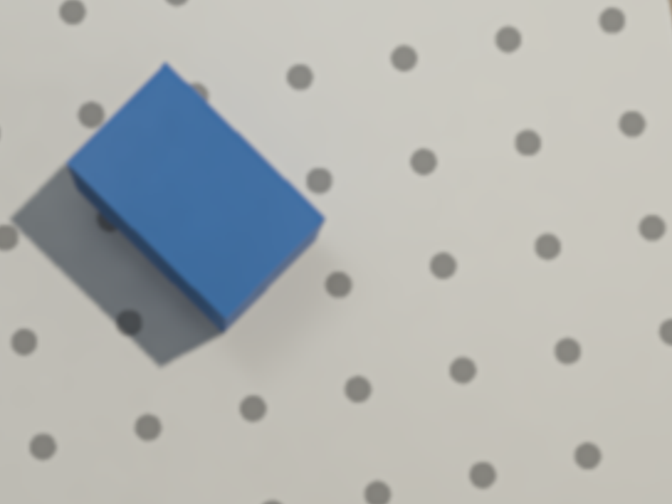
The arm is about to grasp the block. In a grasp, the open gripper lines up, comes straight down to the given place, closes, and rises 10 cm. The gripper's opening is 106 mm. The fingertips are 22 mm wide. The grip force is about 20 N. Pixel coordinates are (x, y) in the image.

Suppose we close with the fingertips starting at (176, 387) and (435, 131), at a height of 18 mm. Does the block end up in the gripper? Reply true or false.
true
